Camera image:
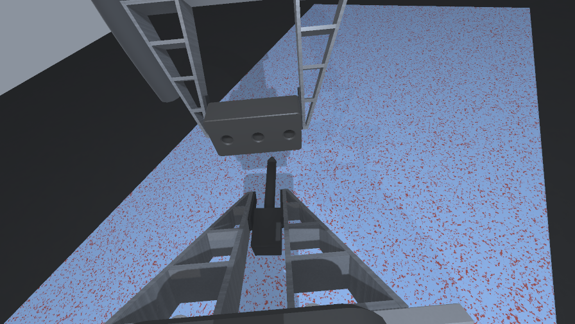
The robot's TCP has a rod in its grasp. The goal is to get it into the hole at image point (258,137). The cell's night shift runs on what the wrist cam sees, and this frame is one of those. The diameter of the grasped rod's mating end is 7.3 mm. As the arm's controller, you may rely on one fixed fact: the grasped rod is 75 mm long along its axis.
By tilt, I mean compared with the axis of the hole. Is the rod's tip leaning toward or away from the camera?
It's leaning away from the camera.
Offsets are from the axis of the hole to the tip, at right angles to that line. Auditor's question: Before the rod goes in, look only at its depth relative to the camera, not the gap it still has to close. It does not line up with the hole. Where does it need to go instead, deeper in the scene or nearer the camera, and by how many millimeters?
Nearer the camera, 17.4 mm
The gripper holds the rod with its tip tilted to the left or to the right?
The tip is tilted to the right.
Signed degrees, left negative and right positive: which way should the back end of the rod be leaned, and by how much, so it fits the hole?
+3°
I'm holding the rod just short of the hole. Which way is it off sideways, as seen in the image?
Right.
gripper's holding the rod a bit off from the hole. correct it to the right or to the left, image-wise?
to the left
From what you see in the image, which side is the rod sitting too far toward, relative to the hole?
The right
